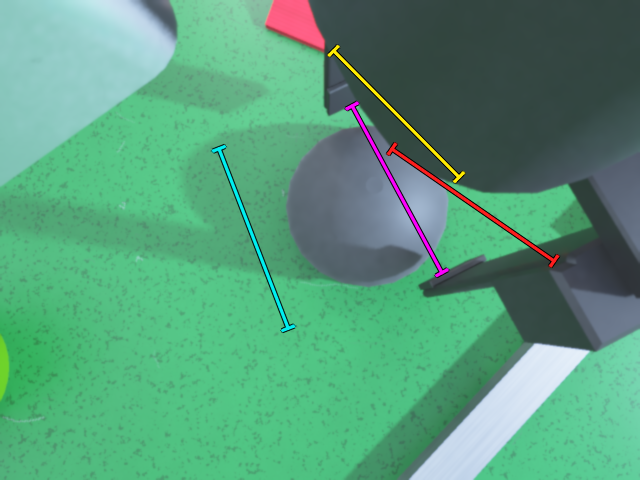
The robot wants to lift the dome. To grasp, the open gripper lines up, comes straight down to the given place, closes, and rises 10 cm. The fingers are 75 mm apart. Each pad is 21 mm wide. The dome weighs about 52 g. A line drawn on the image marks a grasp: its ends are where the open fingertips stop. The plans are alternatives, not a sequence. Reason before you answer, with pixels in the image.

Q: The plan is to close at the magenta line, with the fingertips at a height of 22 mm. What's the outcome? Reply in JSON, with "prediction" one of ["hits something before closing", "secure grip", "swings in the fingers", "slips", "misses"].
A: Open fingertips: (352, 105) and (441, 272)
Way in: clear.
The fingers overlap it by 13 mm from their tips.
They meet a corner or a slope.
That's too steep for friction to hold.
Answer: {"prediction": "slips"}

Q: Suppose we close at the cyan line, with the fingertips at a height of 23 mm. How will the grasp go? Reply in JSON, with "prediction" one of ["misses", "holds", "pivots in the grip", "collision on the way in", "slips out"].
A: Open fingertips: (218, 148) and (288, 328)
Way in: clear.
Between the pads: nothing. They close 12 mm to the side of it.
Answer: {"prediction": "misses"}
